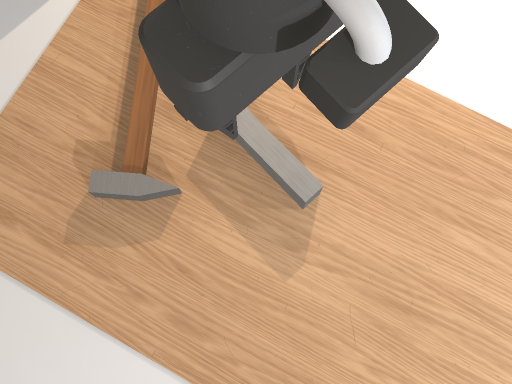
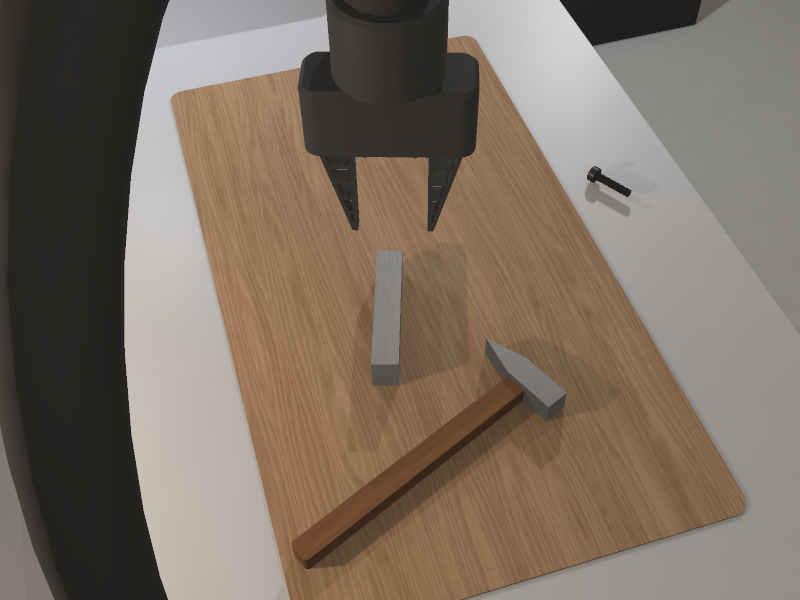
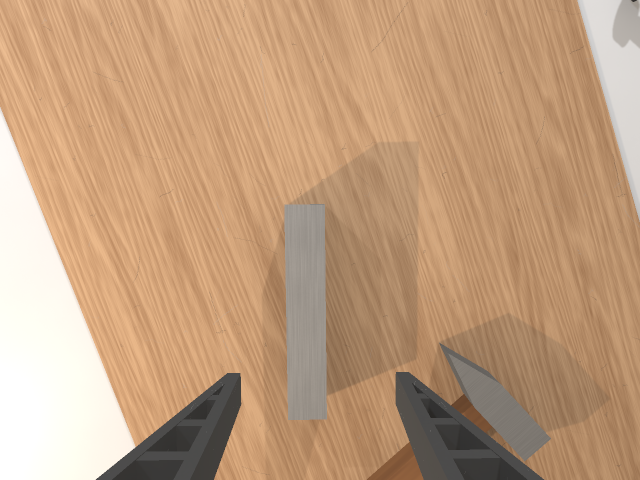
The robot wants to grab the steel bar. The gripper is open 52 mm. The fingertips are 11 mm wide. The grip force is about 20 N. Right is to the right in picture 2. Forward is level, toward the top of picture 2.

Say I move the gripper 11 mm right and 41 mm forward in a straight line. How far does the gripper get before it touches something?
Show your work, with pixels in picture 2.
Path of the gripper's tip: (393, 225) to (407, 187)
Height above the table: 127 mm to 127 mm
Nothing is in the way.
Answer: All the way
